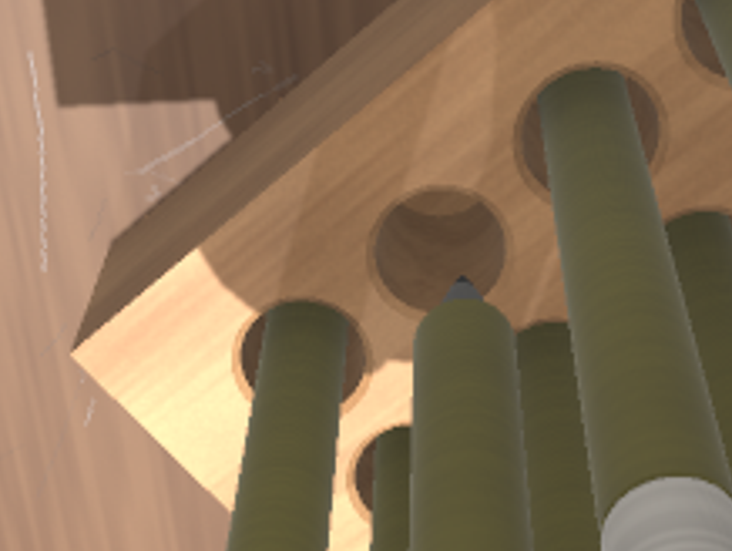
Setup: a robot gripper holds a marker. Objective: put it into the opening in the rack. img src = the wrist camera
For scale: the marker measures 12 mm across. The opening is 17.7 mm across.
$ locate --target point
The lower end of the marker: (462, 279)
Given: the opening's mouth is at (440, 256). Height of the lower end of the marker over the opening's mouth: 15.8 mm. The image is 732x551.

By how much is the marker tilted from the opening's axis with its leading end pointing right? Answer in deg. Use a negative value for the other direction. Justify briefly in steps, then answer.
Leading end at (462, 279)
50 mm back along its center line: (468, 478)
If it were straight, that would be at (468, 478)
The difference has a component of 0.0 px right
At about 9.71 px/mm, that's 0.0 / 9.71 = 0.0 mm
Its tail end leans asin(0.0 / 50) = 0° that way
=> 0
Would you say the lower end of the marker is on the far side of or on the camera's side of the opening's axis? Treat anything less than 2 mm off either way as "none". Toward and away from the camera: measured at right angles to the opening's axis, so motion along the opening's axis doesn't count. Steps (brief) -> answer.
Leading end at (462, 279), opening at (440, 256)
Gap along the axis ≈ 15.8 mm
Pushed straight in, it lands at (460, 231)
Its miss has a component of 24.2 px towards the camera
Scale that way ≈ 7.06 px/mm
Offset = 24.2 / 7.06 = 3.4 mm
=> Camera's side
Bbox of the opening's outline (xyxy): [374, 192, 506, 316]
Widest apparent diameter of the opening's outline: 132 px
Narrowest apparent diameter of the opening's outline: 123 px
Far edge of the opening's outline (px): (441, 316)
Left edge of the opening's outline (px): (374, 258)
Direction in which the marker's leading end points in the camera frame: [0.06, -0.58, 0.81]
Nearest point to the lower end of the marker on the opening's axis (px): (440, 305)
